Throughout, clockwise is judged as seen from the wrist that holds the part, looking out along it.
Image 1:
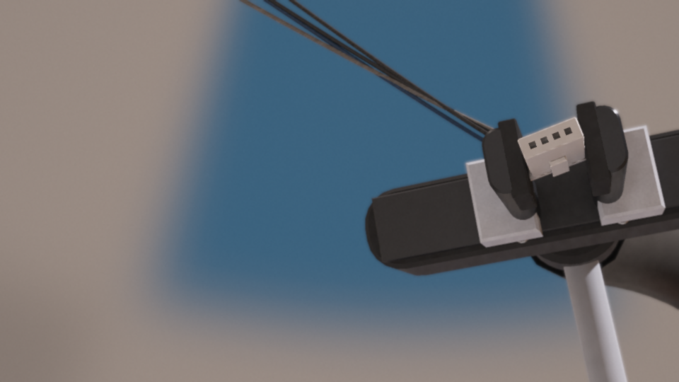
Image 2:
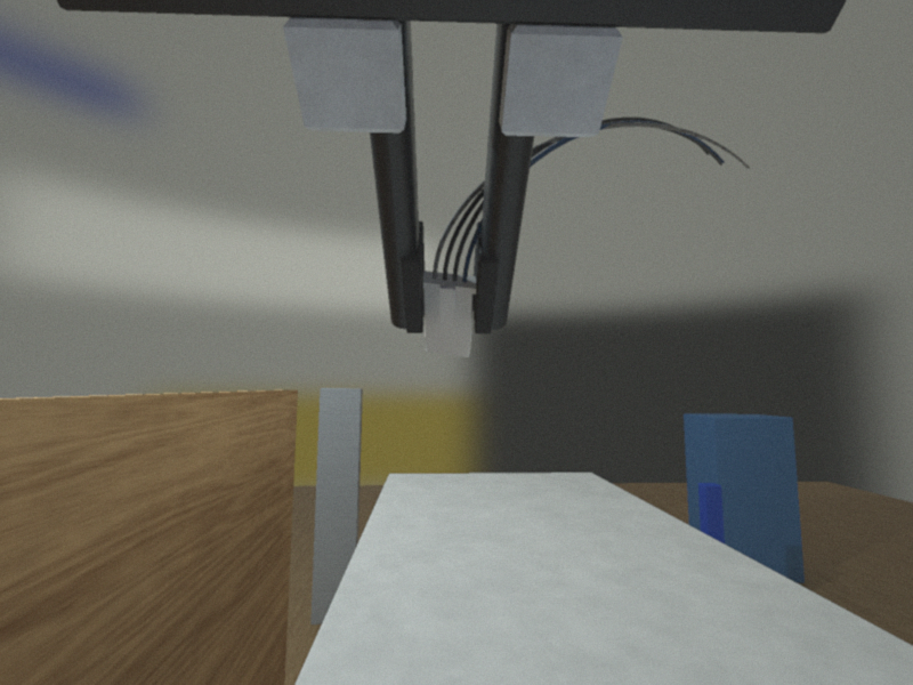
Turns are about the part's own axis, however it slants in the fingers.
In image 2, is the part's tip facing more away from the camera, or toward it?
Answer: Away

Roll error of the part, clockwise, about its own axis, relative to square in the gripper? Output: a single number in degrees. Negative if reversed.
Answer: +10
